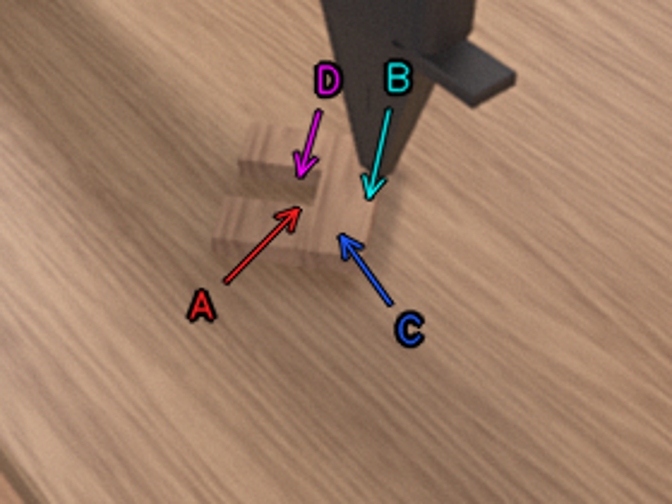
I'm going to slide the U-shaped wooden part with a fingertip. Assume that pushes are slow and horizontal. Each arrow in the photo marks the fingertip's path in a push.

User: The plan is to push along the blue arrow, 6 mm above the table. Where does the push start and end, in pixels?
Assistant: From [390, 303] to [342, 237]

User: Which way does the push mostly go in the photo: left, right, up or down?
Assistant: up

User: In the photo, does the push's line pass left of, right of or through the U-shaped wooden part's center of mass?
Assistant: Through it

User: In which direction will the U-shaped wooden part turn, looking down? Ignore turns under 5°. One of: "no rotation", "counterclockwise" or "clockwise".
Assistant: no rotation
